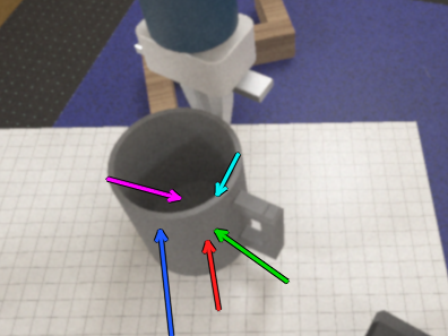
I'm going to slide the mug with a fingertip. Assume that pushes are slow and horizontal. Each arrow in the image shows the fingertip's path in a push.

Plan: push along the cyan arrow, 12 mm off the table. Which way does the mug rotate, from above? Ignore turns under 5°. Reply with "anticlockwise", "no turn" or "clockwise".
no turn
